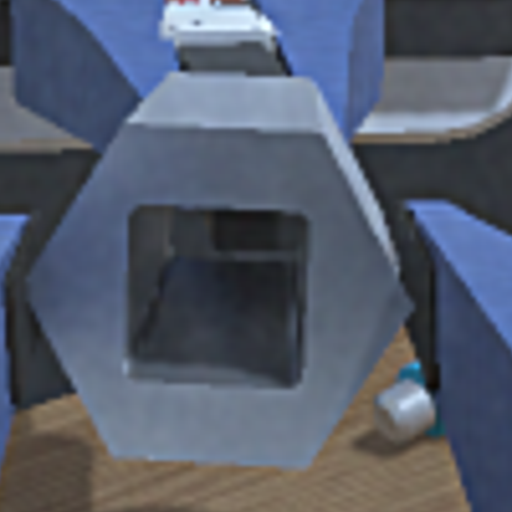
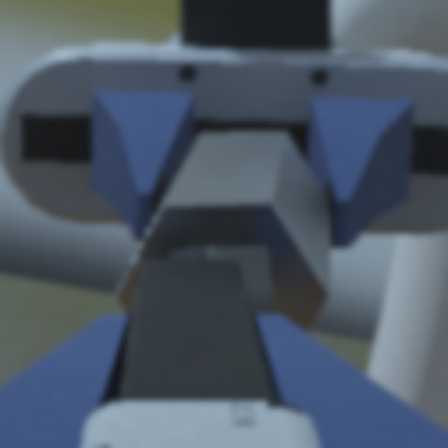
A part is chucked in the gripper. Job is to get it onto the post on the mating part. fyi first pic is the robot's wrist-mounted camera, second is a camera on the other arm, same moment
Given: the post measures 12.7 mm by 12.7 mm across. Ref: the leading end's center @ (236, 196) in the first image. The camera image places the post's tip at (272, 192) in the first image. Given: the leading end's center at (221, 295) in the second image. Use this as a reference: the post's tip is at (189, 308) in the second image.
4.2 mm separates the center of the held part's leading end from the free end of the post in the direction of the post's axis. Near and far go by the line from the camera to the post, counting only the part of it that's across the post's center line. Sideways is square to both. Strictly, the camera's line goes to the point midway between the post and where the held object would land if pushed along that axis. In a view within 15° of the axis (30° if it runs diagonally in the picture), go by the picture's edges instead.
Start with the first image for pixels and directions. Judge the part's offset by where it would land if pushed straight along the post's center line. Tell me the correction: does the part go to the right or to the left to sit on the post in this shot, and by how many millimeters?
To the right, 3.6 millimeters
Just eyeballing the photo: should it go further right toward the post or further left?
It should go further right.
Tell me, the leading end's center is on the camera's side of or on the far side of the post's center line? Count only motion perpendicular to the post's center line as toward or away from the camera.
Camera's side
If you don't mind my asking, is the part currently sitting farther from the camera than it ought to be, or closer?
closer
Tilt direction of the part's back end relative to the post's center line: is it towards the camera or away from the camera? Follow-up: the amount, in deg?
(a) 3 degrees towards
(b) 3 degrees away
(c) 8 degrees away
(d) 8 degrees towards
d
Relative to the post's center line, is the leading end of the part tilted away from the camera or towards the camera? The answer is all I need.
Away
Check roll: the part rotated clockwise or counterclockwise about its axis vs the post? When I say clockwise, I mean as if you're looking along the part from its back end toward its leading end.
Clockwise
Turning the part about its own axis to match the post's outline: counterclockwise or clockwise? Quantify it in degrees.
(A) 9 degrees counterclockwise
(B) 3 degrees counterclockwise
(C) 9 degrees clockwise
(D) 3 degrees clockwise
B
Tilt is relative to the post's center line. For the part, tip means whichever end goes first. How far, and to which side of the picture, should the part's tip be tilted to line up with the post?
4° to the left
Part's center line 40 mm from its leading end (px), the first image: (220, 273)
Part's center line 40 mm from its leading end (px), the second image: (242, 216)
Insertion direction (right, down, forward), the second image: [0.01, 0.19, -0.98]
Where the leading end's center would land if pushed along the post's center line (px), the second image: (222, 303)
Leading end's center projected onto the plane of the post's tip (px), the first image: (232, 186)
